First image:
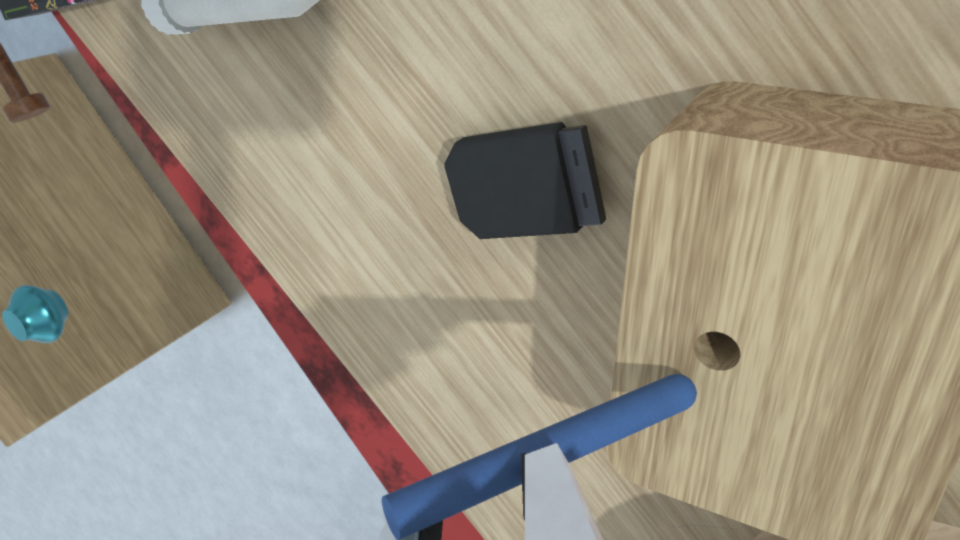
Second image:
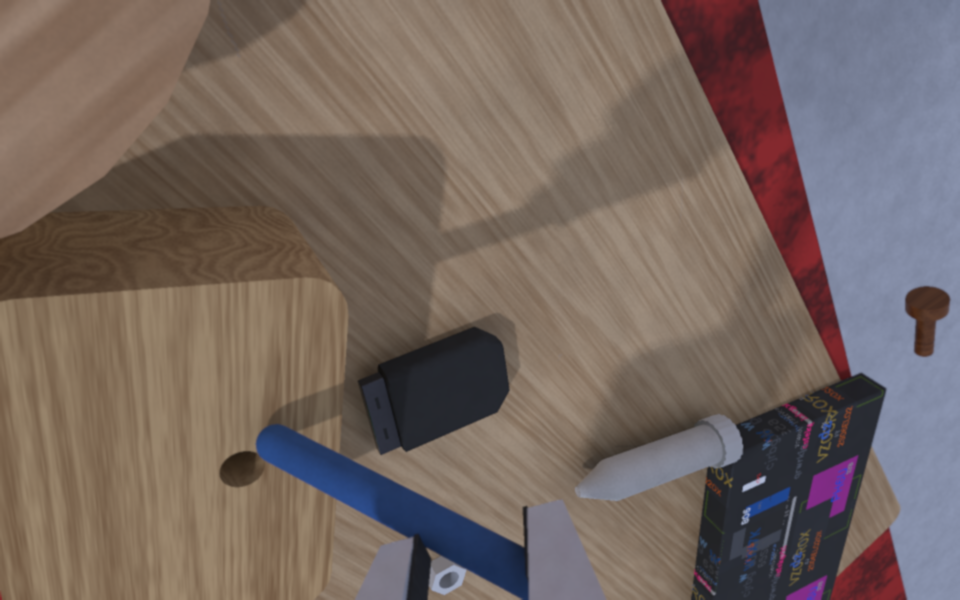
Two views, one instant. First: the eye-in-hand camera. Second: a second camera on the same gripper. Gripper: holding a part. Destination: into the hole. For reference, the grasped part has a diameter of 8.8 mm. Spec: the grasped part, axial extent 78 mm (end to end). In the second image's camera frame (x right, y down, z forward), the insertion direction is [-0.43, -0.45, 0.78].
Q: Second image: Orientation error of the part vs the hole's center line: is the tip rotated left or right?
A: left
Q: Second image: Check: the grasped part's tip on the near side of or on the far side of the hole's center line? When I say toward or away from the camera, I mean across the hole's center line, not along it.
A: near side
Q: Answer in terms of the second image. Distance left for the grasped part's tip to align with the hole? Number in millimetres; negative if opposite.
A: 6.5
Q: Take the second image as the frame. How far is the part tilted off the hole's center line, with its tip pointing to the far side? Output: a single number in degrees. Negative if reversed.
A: -7.5
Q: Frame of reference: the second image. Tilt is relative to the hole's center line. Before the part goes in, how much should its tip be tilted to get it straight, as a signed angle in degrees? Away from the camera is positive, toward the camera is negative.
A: +7.5°
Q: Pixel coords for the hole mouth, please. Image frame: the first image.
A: (716, 351)
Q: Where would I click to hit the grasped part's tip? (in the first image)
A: (691, 386)
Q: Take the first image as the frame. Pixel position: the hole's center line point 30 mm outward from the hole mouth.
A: (683, 428)
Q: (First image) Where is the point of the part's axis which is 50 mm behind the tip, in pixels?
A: (512, 464)
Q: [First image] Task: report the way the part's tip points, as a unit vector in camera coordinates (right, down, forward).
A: [0.87, -0.26, 0.42]
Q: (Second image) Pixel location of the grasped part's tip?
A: (261, 436)
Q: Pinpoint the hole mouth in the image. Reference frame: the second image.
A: (242, 469)
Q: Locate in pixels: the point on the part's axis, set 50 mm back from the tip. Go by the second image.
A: (442, 530)
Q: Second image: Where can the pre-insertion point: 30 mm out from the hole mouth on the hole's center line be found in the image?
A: (271, 559)
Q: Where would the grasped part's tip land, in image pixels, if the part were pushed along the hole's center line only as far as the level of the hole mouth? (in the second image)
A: (259, 430)
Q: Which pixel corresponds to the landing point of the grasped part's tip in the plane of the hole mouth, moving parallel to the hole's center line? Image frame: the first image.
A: (693, 381)
